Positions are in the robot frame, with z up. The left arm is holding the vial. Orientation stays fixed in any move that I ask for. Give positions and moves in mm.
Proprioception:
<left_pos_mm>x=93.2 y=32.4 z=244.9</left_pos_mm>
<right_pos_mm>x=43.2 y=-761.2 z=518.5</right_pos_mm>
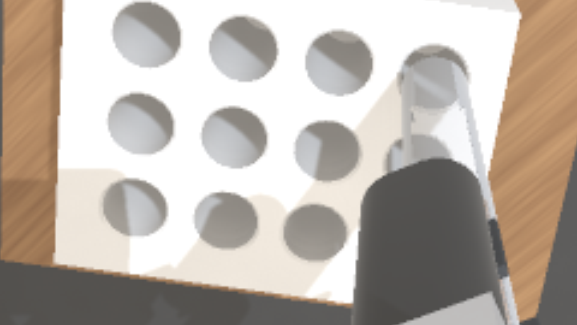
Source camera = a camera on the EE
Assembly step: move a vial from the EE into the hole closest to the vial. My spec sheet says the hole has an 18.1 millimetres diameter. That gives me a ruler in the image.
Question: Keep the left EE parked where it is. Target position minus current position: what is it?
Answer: x=0.0 y=0.0 z=0.0
